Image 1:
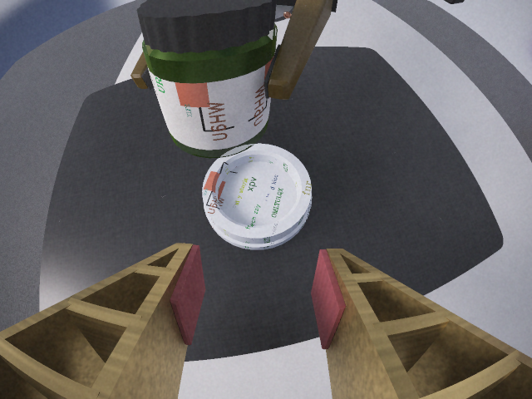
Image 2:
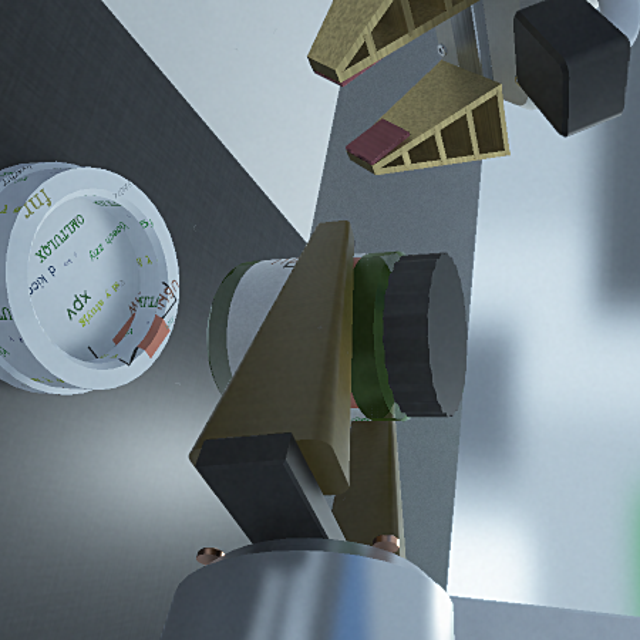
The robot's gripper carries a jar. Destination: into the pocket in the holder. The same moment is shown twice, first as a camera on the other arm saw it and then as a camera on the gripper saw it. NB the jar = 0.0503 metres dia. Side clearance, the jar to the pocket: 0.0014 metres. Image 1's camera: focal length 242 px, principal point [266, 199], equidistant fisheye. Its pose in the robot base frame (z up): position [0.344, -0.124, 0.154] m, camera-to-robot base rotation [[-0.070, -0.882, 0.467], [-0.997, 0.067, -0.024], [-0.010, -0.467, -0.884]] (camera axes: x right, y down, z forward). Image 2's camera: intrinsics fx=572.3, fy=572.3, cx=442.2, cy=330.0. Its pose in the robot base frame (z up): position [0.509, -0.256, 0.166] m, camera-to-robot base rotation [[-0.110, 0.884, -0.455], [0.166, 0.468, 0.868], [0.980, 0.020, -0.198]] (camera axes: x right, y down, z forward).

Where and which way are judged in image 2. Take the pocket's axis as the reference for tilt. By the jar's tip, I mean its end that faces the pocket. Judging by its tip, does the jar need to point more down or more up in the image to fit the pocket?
up

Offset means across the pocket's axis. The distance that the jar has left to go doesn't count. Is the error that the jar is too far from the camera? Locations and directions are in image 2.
Yes

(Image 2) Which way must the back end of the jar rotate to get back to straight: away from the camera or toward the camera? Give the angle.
Away from the camera, 3°

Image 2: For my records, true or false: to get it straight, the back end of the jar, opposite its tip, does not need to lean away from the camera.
False
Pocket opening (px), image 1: [256, 185]
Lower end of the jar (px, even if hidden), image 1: [218, 121]
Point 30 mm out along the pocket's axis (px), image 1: [253, 155]
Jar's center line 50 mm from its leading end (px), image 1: [209, 30]
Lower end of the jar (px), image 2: [253, 340]
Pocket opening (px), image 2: [108, 280]
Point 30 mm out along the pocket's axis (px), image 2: [192, 280]
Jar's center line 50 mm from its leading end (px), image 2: [402, 336]
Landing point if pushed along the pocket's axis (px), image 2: [128, 337]
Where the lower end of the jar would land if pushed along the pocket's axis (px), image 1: [230, 171]

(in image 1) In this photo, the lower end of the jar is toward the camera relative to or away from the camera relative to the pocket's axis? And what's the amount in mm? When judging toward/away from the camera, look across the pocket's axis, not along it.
Away, 13.8 mm

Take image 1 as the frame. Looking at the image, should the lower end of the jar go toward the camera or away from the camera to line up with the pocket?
Toward
